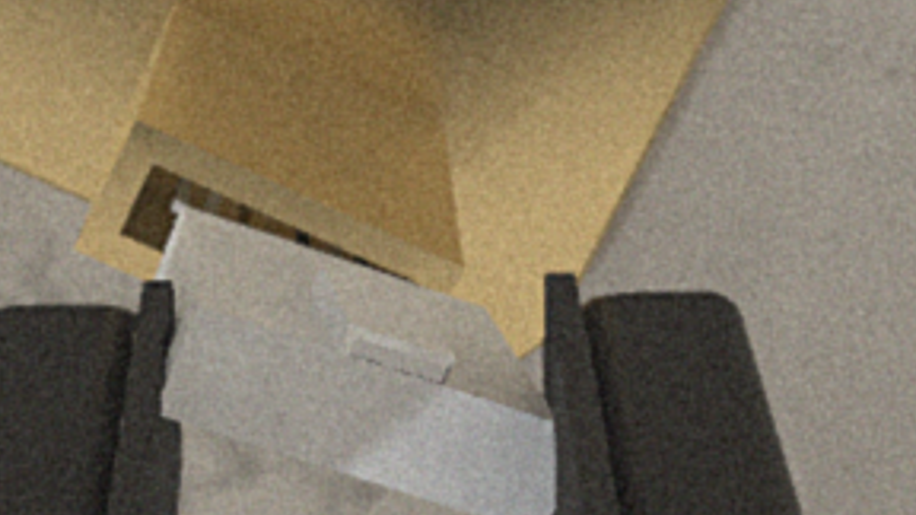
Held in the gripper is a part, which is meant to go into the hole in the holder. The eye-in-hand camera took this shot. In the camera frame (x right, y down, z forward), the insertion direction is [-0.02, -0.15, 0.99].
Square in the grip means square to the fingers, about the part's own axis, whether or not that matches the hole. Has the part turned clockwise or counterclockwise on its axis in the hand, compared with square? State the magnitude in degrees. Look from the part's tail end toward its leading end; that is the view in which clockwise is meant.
clockwise, 22.5°

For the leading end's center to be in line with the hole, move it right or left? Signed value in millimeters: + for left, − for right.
+2.9

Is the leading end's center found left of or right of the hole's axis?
right

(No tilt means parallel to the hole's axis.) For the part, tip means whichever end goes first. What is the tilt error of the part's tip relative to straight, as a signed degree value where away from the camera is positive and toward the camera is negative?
+4.8°

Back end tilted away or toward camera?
toward

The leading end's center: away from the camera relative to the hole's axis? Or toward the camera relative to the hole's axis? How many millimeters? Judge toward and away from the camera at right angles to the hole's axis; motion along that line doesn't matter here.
toward, 3.4 mm

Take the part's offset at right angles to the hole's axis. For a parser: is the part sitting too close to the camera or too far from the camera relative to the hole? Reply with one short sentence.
It is too close to the camera.

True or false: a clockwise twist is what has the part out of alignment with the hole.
False

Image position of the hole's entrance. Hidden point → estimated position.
x=269, y=258

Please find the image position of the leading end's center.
x=319, y=295

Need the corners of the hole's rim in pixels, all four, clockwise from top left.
x=152, y=162, x=419, y=283, x=384, y=353, x=118, y=233

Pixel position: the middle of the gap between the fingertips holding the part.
x=360, y=364

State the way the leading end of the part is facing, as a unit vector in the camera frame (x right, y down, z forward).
[-0.18, -0.08, 0.98]

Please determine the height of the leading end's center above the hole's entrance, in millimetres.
13.1 mm

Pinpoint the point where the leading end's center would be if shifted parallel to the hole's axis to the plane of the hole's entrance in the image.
x=323, y=207

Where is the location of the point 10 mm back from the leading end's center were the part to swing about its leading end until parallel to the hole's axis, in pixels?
x=316, y=379

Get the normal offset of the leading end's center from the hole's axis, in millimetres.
4.4 mm
